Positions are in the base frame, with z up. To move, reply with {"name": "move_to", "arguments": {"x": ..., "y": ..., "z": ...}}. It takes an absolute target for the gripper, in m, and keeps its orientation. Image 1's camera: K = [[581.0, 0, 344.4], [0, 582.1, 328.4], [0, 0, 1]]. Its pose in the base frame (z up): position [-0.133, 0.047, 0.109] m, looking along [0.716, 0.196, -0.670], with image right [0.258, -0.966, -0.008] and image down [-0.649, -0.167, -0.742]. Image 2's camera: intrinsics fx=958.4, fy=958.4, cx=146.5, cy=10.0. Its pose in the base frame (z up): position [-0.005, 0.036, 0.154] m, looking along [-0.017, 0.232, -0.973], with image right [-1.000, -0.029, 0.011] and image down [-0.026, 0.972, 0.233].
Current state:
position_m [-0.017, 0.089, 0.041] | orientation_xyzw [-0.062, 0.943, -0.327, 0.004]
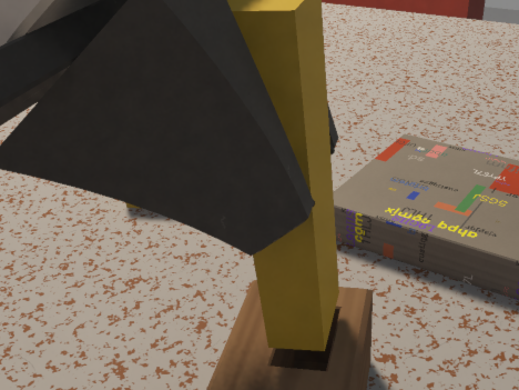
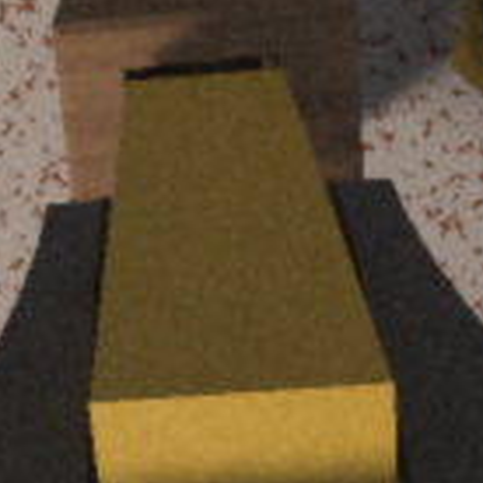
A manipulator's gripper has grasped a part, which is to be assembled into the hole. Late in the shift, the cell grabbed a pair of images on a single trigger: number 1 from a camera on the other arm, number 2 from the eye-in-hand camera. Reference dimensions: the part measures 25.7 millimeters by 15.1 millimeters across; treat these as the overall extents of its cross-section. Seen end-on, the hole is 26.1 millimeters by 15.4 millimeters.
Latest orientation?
[-0.062, 0.943, -0.327, 0.004]

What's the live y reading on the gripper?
0.089 m

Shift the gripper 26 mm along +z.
{"name": "move_to", "arguments": {"x": -0.017, "y": 0.089, "z": 0.067}}

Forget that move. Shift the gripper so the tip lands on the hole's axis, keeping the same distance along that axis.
{"name": "move_to", "arguments": {"x": -0.017, "y": 0.089, "z": 0.041}}
